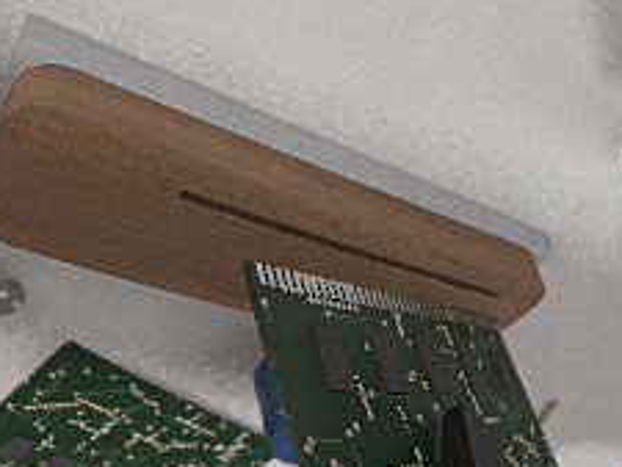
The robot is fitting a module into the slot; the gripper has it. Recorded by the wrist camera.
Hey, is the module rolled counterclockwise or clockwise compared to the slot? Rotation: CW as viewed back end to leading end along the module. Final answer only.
Clockwise
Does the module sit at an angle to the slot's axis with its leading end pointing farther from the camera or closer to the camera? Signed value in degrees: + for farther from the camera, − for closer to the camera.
-11
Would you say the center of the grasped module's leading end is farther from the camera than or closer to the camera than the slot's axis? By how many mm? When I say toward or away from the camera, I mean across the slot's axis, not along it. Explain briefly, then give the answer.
Leading end at (394, 295), slot at (363, 255)
Gap along the axis ≈ 7.9 mm
Pushed straight in, it lands at (385, 263)
Its miss has a component of 13.4 px farther from the camera
Scale that way ≈ 3.03 px/mm
Offset = 13.4 / 3.03 = 4.4 mm
So: Farther, 4.4 mm
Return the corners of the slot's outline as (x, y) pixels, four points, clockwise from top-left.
(190, 193), (496, 292), (490, 297), (185, 201)
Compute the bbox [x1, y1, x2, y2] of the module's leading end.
[248, 260, 489, 317]
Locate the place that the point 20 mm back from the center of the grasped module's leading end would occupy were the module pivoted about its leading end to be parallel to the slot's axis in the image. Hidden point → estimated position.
(418, 387)
